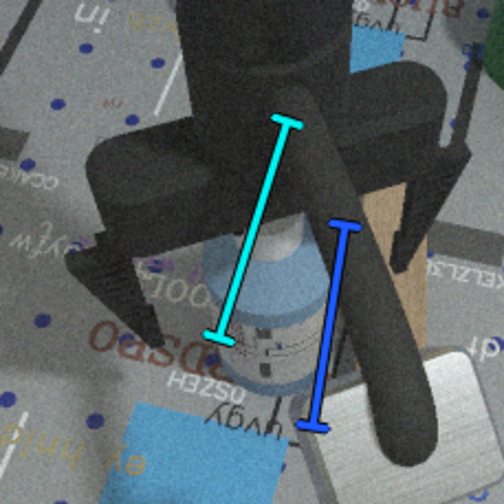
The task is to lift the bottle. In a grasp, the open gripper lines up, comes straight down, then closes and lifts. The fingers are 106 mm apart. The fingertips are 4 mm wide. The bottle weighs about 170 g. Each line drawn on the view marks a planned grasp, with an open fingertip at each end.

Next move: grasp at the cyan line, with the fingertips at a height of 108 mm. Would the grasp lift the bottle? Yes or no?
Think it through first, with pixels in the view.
Open fingertips: [218, 338] and [287, 121]
Way in: clear.
The fingers overlap it by 9 mm from their tips.
Width at the pads: 27 mm
Once gripped, the pads press on it about 5° from head-on.
Weight: about 170 g
Center of mass: [272, 296], 4 mm horizontally from the middle of where it's gripped
The pads can hold that.
Answer: Yes
